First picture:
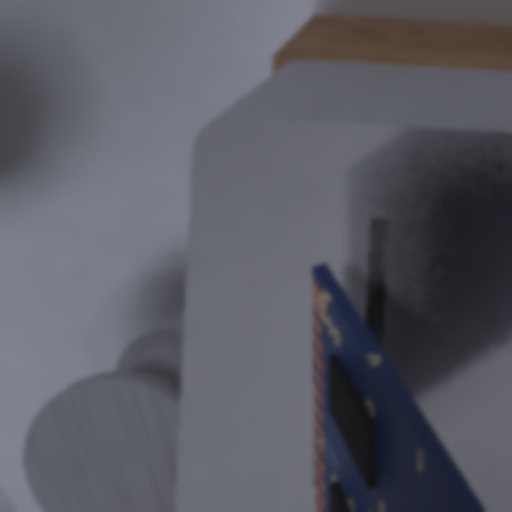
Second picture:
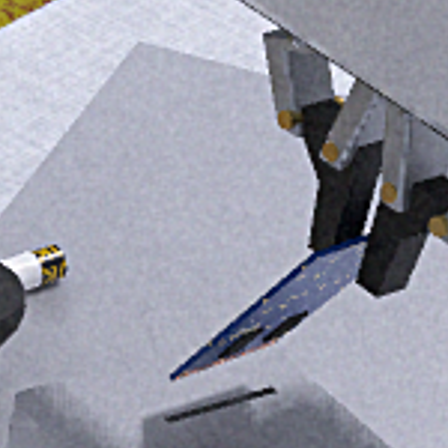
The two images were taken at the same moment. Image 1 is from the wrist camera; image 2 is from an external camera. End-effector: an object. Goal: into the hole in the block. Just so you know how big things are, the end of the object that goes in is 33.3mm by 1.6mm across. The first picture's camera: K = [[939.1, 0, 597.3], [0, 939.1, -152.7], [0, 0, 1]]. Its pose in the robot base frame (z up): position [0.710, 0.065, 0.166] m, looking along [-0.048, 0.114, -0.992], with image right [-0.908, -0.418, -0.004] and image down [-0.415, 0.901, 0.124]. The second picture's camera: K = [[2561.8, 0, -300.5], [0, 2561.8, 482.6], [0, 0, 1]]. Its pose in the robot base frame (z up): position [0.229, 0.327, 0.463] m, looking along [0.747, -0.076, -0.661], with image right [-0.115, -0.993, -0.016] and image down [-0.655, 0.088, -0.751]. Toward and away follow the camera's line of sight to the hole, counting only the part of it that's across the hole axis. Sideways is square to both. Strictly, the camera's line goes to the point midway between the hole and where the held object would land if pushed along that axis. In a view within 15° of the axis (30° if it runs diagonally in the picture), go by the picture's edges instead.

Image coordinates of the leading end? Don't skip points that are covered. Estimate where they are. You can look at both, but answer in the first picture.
(320, 403)
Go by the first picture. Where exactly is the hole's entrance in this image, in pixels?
(373, 351)
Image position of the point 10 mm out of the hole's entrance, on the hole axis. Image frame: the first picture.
(353, 398)
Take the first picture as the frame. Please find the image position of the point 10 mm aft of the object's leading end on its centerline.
(345, 455)
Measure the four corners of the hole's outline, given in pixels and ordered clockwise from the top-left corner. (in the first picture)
(370, 218), (389, 219), (376, 483), (356, 482)
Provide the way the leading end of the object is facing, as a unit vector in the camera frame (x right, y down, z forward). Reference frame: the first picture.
[-0.52, -0.06, 0.85]
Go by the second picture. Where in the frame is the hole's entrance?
(220, 404)
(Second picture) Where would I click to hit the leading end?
(222, 359)
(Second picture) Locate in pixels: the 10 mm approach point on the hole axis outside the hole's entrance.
(228, 372)
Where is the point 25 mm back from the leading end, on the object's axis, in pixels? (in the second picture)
(273, 317)
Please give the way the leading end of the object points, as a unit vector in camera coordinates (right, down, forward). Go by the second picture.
[-0.30, 0.36, 0.88]
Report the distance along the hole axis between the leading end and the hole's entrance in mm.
11.5 mm
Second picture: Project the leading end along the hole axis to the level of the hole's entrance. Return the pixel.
(213, 397)
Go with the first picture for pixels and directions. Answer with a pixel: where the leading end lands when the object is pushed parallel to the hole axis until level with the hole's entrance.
(346, 348)
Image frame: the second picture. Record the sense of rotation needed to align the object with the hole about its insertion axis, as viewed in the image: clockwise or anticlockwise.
clockwise
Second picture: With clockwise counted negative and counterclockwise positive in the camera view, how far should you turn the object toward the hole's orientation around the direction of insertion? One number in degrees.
-4°
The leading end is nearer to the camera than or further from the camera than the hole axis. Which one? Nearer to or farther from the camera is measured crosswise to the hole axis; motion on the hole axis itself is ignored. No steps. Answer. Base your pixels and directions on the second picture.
further
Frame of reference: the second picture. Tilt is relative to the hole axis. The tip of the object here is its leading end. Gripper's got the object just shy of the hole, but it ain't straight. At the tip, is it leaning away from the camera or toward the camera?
Away
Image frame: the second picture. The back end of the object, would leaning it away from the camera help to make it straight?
Yes
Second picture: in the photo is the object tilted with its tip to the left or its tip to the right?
left
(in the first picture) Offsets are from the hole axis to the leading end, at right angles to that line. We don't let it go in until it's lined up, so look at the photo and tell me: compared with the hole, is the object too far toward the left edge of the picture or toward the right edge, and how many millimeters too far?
Toward the left edge, 3.2 mm
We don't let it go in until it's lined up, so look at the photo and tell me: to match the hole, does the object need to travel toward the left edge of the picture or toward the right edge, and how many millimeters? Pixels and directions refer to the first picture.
Toward the right edge, 3.2 mm
